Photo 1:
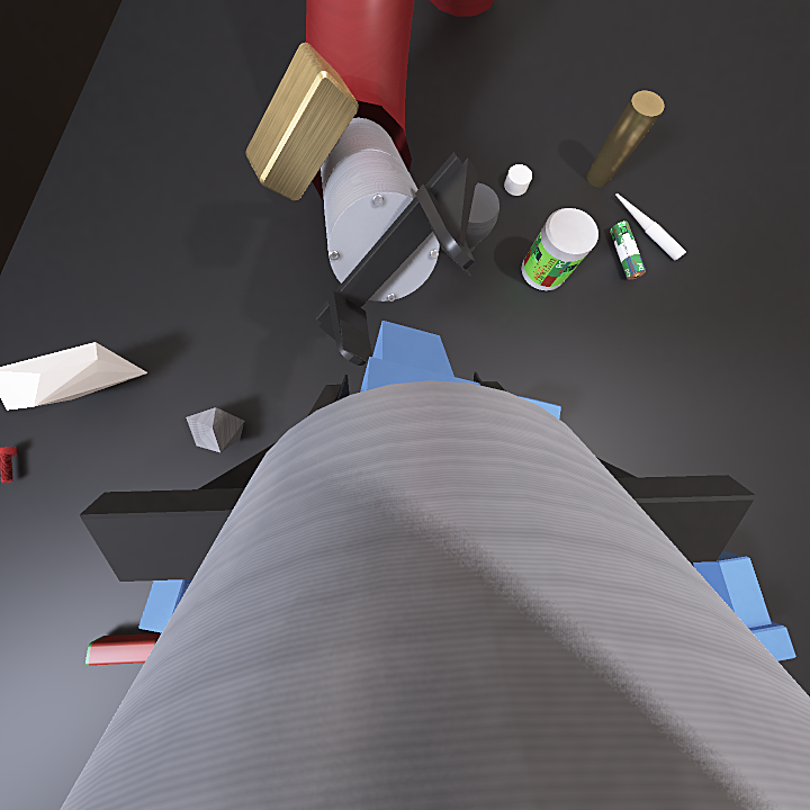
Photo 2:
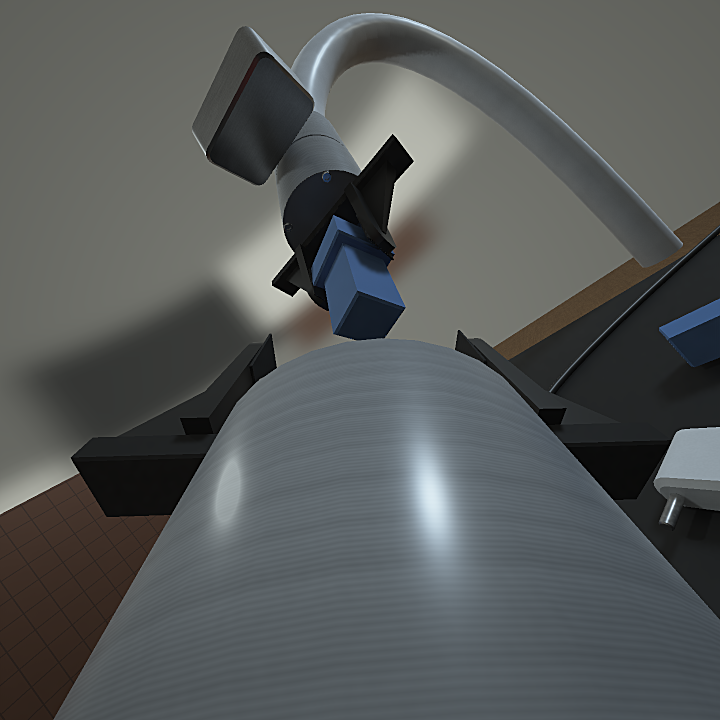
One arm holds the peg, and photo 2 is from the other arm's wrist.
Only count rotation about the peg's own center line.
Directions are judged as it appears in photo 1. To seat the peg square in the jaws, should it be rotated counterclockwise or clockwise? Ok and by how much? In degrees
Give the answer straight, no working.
Counterclockwise, 17 deg

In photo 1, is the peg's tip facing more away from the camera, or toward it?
Away
